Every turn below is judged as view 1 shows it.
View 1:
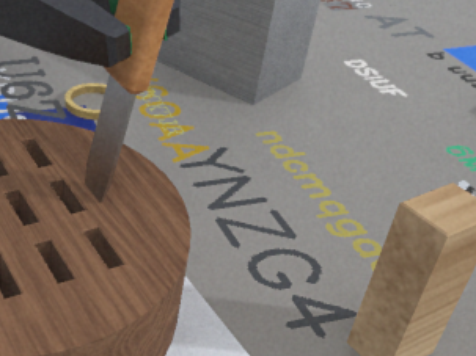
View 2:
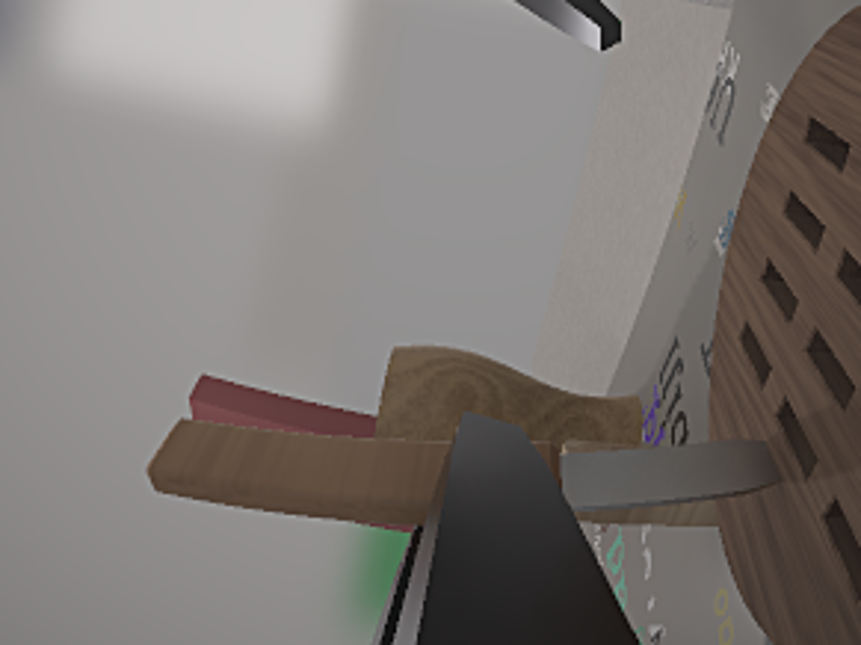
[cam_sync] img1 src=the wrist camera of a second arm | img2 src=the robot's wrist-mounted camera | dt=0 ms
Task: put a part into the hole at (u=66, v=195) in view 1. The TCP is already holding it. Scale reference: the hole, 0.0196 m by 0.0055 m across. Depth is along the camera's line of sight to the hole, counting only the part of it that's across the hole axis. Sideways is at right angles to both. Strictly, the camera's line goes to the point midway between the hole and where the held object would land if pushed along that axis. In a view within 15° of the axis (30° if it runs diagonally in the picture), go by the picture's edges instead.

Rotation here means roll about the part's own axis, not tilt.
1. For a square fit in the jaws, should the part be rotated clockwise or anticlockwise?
Anticlockwise
